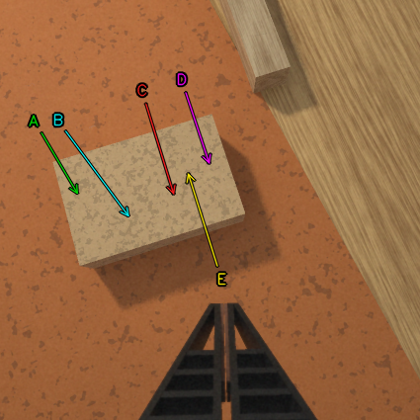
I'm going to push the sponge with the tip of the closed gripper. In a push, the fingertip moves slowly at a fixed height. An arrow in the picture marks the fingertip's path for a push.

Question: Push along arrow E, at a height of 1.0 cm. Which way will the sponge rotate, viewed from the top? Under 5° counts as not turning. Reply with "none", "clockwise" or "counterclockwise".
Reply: counterclockwise
